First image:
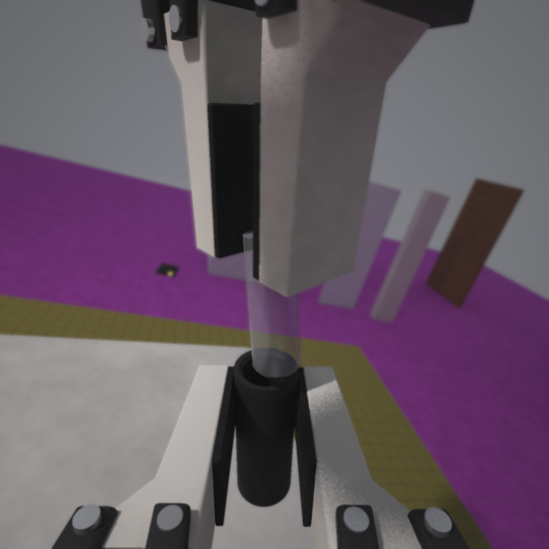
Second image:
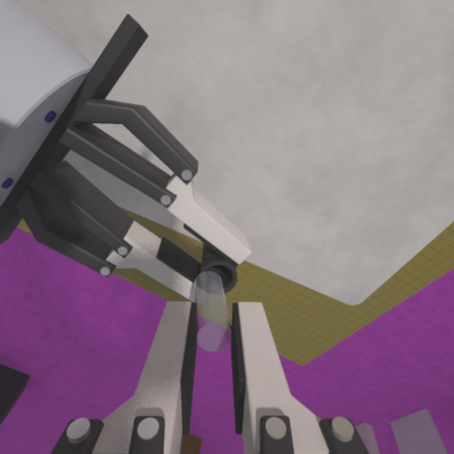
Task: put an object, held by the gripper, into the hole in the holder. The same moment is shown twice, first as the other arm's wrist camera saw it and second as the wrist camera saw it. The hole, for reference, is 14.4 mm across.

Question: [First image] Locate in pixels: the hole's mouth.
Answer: [265, 367]
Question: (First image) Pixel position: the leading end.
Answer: [276, 364]
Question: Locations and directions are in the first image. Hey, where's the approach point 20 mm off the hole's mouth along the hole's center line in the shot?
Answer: [266, 311]
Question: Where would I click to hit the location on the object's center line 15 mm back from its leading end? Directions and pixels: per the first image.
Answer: [274, 318]
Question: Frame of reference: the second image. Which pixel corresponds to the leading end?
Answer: [207, 282]
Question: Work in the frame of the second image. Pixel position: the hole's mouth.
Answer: [218, 278]
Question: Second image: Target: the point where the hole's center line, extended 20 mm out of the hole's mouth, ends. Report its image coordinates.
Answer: [218, 301]
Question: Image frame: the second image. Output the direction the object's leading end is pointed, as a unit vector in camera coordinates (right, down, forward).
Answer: [-0.12, -0.35, 0.93]
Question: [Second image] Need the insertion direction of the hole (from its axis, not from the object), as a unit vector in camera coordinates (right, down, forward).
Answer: [-0.02, -0.36, 0.93]
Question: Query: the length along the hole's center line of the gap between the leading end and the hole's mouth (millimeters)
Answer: 5 mm
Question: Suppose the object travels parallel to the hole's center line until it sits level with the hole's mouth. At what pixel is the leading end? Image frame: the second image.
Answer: [208, 277]
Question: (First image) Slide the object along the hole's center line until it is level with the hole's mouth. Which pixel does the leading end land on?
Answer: [276, 377]
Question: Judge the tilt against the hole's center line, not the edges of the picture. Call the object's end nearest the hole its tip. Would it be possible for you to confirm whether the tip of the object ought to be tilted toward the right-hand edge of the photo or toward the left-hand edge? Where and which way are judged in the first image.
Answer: It ought to be tilted toward the left-hand edge.
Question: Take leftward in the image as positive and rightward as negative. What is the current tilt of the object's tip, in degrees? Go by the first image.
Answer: -4°
